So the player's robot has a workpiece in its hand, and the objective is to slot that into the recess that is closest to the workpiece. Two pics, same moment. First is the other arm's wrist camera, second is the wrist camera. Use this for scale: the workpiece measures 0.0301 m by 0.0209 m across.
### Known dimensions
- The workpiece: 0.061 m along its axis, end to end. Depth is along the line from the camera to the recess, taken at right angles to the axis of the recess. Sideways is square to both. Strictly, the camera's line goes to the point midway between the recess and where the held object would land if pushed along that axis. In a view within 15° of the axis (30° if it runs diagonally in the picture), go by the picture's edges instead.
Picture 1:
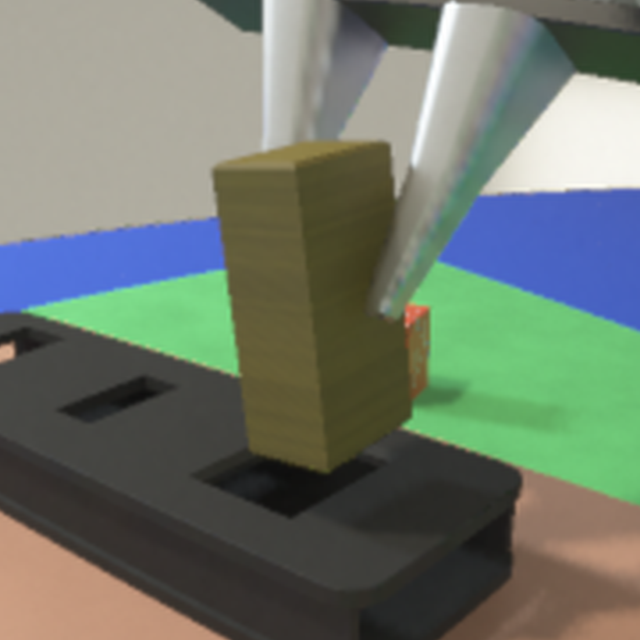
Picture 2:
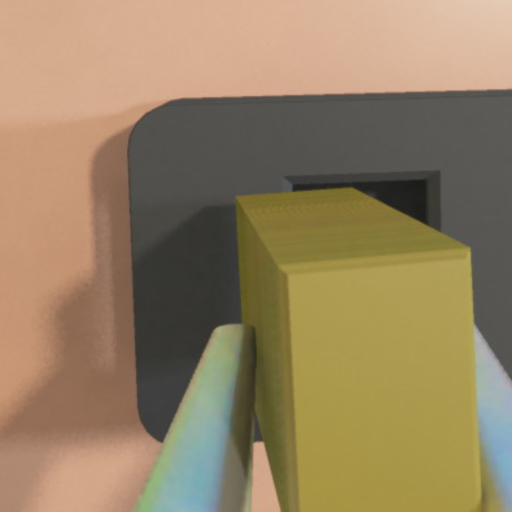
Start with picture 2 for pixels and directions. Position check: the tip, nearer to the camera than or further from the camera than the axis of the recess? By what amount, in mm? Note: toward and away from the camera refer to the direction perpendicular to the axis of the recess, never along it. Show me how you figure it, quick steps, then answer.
Picture 2: tip at (297, 274), recess at (364, 274)
Picture 1: tip at (333, 438), recess at (297, 464)
Let g be the gap along the axis, d the offset away from picture 2's camera, and s the offset to the right in picture 2
s ≈ -11.5 mm
In picture 2 it looks -5.8 mm out along the axis: 0.3 g + 0.95 d + 0.12 s = -5.8
In picture 1 it looks 5.5 mm out along the axis: 0.9 g + 0.42 d + 0.16 s = 5.5
Solving: g = 12.1 mm, d = -8.5 mm
So: Nearer, 8.5 mm

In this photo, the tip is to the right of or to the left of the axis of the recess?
Left

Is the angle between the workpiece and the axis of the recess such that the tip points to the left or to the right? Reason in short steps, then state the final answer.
Tip at (297, 274)
50 mm back along its center line: (360, 365)
If it were straight, that would be at (324, 386)
The difference has a component of 41.2 px to the right
At about 8.54 px/mm, that's 41.2 / 8.54 = 4.8 mm
Its tail end leans asin(4.8 / 50) = 6° that way, so its tip points to the left
So: Left

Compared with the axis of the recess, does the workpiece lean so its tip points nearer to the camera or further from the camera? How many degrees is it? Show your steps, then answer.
Tip at (297, 274)
50 mm back along its center line: (360, 365)
If it were straight, that would be at (324, 386)
The difference has a component of 4.6 px nearer to the camera
At about 8.2 px/mm, that's 4.6 / 8.2 = 0.6 mm
Its tail end leans asin(0.6 / 50) = 1° that way, so its tip points further from the camera
So: Further, 1 degree

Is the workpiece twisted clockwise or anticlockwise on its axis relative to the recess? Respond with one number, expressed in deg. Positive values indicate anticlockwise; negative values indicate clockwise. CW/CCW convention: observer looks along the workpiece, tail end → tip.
+1

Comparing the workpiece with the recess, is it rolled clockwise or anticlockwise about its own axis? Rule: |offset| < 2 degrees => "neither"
neither
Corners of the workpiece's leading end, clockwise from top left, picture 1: (257, 455), (338, 408), (406, 422), (327, 473)
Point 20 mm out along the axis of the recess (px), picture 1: (296, 383)
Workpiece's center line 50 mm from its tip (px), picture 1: (308, 207)
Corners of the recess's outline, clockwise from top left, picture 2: (292, 186), (430, 180), (433, 360), (297, 369)
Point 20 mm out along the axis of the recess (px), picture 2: (381, 305)
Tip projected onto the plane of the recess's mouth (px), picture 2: (293, 258)
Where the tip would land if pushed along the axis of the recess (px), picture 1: (333, 488)

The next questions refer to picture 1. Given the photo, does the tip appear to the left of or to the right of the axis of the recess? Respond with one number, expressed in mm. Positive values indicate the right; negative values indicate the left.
+7.9

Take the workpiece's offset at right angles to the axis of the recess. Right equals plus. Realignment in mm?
-7.9 mm
